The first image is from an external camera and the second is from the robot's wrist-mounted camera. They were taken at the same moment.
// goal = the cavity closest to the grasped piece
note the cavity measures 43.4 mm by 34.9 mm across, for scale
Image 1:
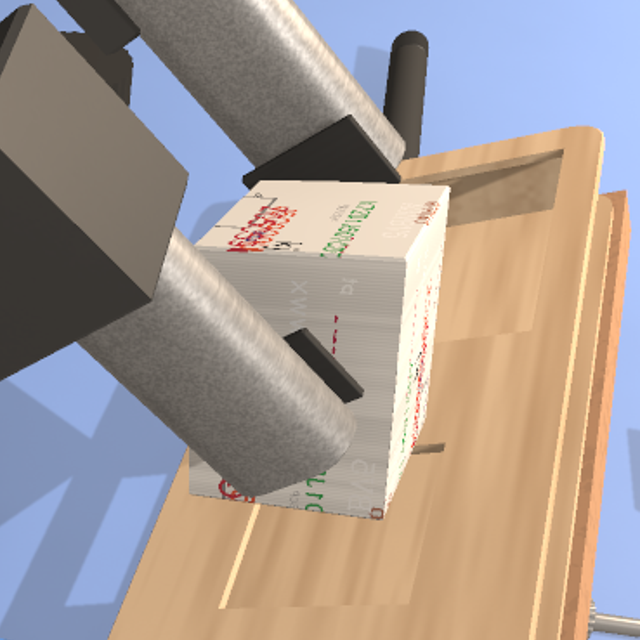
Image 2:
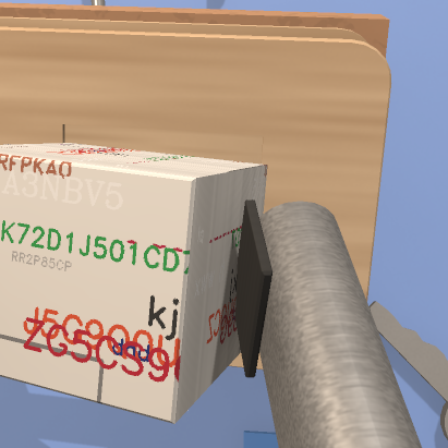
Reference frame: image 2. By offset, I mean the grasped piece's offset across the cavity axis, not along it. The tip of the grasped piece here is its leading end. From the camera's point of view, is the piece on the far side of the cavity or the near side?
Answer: The near side

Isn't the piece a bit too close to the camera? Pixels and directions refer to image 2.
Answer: Yes

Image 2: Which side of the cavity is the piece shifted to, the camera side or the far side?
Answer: The camera side, 1 mm.

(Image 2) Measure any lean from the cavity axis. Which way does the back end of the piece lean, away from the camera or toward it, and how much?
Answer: Toward the camera, 10 degrees.

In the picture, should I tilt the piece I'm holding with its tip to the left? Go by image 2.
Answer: Yes

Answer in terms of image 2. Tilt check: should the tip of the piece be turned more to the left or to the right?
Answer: left

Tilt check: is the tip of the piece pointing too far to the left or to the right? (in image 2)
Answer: right

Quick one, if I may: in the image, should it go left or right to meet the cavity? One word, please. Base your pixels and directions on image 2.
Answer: left

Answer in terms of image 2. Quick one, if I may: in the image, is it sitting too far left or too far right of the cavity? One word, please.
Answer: right
